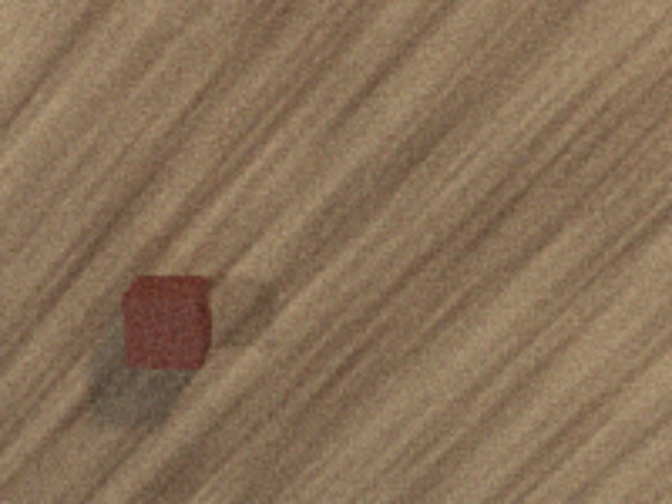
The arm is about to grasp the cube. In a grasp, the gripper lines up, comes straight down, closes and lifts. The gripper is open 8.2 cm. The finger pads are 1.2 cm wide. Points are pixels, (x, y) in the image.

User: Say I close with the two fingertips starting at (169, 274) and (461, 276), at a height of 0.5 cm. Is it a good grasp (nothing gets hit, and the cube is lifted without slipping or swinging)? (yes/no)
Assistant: no
